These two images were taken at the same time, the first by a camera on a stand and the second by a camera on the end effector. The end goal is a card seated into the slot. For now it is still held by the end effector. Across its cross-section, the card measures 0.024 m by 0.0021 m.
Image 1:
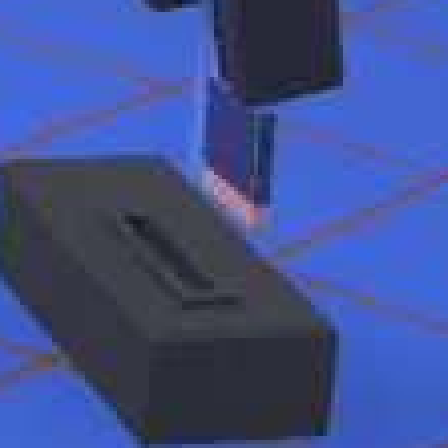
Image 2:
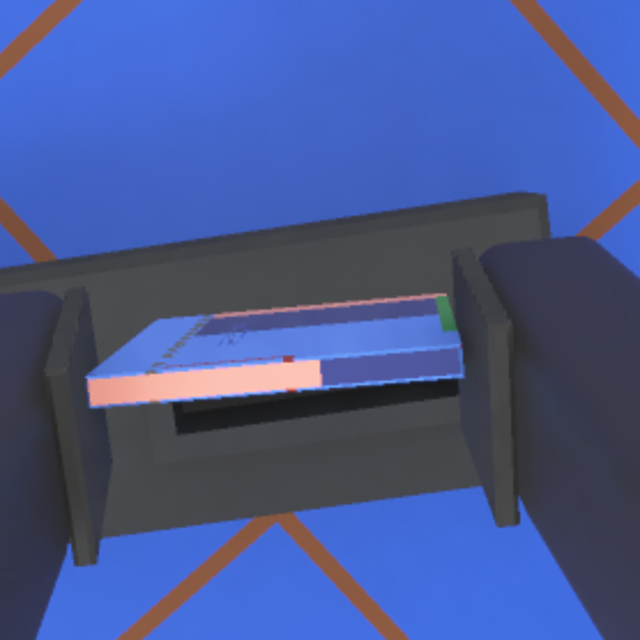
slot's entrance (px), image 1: x=168, y=252
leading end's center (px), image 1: x=227, y=201
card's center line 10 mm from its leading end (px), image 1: x=232, y=126
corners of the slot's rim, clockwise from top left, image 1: x=122, y=216, x=146, y=214, x=217, y=290, x=192, y=291
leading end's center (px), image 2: x=301, y=318
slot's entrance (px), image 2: x=316, y=396
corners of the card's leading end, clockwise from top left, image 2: x=157, y=319, x=446, y=292, x=448, y=318, x=160, y=344
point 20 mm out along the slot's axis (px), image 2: x=326, y=435
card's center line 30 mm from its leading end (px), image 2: x=274, y=372
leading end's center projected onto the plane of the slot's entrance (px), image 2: x=299, y=311
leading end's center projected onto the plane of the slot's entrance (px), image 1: x=222, y=248
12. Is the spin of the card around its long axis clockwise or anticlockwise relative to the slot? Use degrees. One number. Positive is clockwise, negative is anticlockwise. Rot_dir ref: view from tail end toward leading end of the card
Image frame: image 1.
3
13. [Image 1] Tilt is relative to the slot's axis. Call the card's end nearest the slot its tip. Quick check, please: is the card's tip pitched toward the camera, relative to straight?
Yes
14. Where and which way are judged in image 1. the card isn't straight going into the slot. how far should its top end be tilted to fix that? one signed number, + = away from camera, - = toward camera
-4°
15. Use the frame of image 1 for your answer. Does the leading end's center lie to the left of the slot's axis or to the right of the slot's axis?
right
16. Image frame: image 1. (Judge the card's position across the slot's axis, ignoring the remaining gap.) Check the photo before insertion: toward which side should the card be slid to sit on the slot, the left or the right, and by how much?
The left, 7 mm
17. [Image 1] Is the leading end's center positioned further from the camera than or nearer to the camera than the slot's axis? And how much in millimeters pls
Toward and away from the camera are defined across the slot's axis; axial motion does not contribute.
further, 4 mm
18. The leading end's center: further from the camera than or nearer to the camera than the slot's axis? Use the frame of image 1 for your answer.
further
